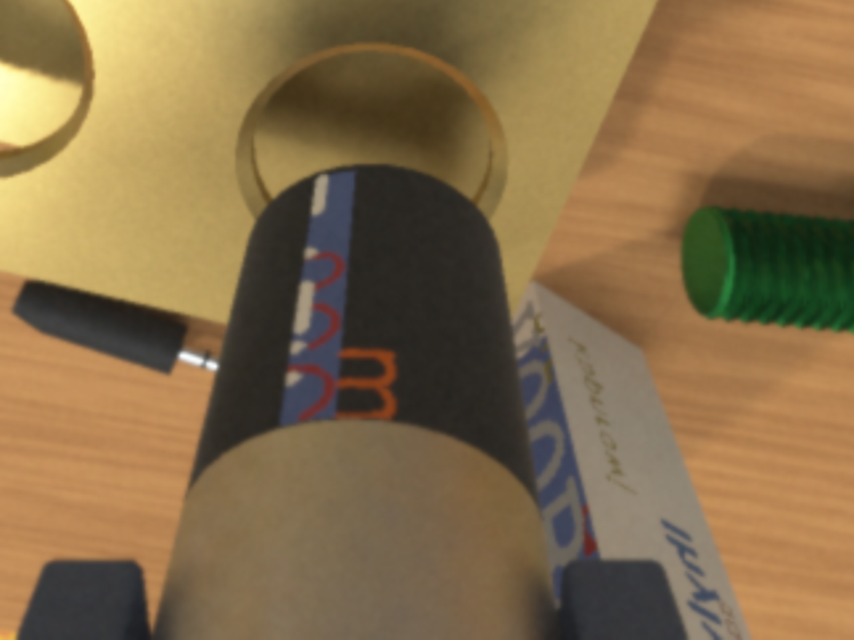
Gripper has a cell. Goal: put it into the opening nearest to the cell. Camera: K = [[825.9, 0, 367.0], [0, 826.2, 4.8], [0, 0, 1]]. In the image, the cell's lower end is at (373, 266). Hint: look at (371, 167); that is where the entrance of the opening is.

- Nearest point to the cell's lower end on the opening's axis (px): (369, 228)
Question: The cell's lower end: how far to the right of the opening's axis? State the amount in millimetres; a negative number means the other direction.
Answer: 1
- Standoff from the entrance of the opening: 14 mm
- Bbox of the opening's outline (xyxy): [249, 57, 493, 266]
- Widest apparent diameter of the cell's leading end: 255 px
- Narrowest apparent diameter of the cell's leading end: 196 px
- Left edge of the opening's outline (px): (249, 164)
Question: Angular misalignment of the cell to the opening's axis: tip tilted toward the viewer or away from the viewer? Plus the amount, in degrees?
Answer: 3° toward
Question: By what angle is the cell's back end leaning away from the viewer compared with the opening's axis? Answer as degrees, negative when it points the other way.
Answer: 3
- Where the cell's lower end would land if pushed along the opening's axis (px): (374, 202)
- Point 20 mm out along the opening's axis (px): (369, 260)
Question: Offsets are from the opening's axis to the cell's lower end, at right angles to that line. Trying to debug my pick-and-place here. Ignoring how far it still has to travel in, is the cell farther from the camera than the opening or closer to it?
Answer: Farther
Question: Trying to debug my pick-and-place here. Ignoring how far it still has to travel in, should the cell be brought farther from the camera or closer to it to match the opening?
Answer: Closer
